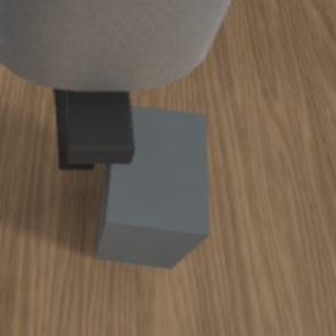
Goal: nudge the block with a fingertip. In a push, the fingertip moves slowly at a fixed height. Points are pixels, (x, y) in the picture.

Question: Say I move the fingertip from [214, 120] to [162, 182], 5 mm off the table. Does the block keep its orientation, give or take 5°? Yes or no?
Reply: Yes
